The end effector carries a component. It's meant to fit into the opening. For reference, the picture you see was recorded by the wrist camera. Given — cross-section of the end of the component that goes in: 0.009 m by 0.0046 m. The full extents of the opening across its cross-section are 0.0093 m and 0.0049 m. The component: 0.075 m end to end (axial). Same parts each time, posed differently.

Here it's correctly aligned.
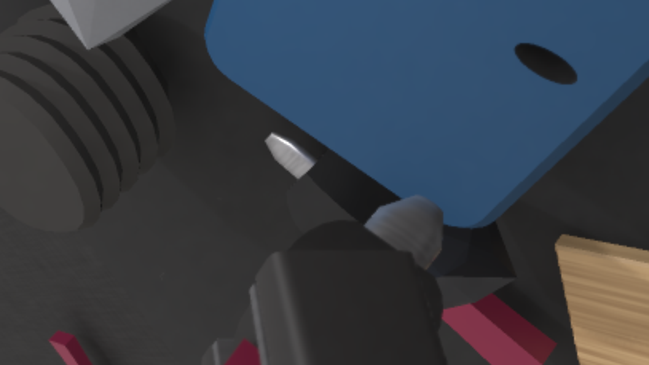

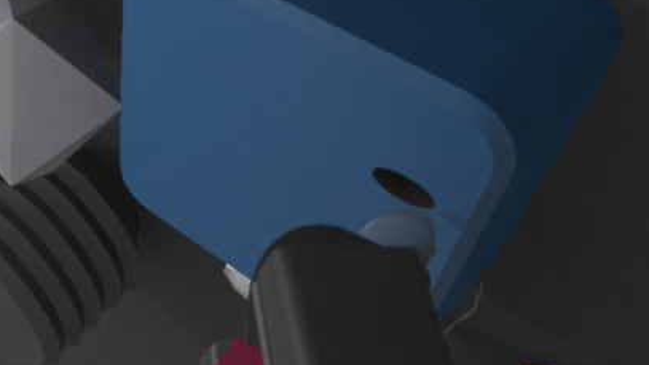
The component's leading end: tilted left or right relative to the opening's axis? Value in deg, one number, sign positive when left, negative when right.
2
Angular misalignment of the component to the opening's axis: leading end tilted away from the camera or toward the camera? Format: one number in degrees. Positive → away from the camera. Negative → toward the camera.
6
